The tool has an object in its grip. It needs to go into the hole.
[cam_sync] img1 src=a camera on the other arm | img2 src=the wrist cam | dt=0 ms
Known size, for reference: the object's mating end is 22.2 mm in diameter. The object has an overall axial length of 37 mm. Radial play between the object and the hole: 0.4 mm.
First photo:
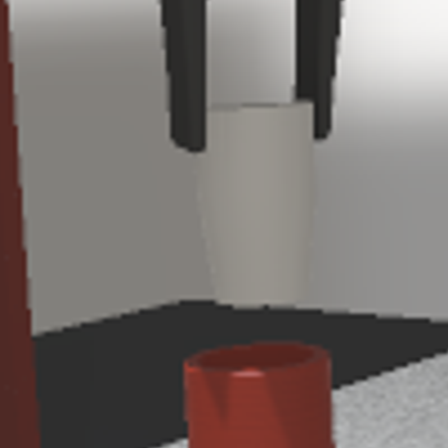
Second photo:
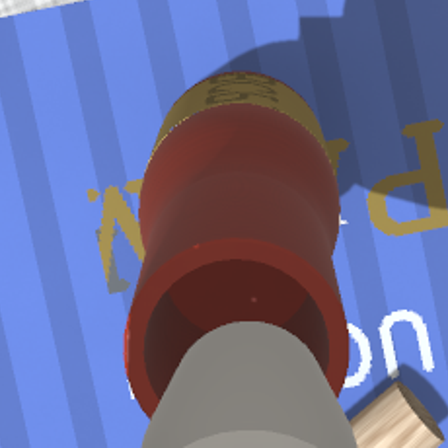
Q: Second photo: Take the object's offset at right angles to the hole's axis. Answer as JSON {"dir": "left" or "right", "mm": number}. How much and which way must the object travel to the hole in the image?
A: {"dir": "left", "mm": 2}

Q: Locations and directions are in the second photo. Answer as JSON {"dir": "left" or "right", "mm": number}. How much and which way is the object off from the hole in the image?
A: {"dir": "right", "mm": 2}

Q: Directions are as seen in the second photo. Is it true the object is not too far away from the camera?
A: No

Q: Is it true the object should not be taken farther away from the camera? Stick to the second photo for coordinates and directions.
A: Yes

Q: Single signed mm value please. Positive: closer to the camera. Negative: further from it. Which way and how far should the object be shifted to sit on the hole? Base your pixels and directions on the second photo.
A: 1
